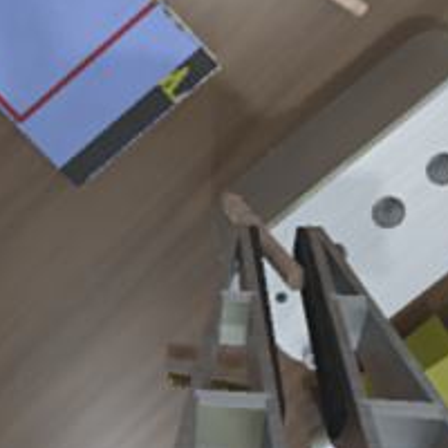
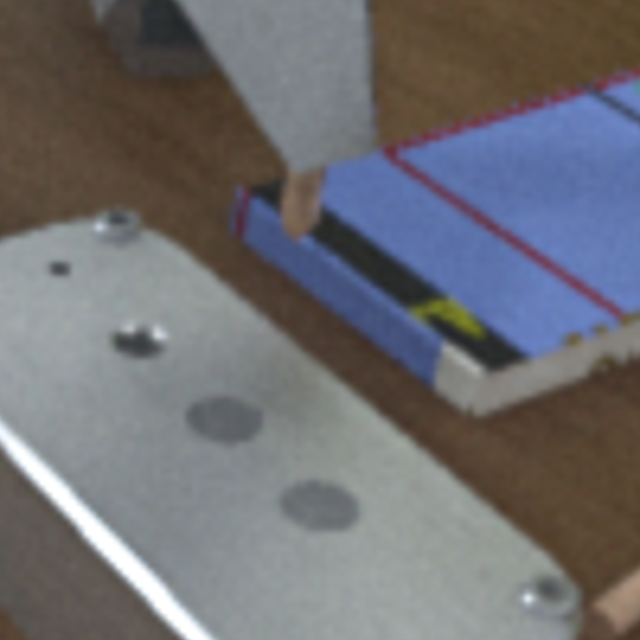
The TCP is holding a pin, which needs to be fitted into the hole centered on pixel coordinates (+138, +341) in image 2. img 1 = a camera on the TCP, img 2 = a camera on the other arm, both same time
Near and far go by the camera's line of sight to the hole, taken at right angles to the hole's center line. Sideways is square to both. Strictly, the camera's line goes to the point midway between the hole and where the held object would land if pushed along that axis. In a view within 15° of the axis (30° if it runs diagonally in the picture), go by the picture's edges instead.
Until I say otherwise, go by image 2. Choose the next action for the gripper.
Tilt the pin's tail end 17 deg away from the camera, pivoting on its tip. Move the pin 15.7 mm left and 25.4 mm towards the camera. Then slide it straight in.
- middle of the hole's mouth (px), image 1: (334, 255)
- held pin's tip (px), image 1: (225, 196)
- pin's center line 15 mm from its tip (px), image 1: (261, 238)
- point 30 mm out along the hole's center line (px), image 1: (398, 373)
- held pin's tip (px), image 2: (295, 231)
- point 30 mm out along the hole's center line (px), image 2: (165, 93)
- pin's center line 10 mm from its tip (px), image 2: (307, 172)
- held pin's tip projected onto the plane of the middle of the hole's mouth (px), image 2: (295, 235)
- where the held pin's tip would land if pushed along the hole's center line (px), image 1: (225, 195)

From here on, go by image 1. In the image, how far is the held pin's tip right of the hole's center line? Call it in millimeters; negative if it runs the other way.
-17.4

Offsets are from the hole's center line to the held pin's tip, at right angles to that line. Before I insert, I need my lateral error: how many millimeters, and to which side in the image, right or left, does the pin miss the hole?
17.4 mm, left
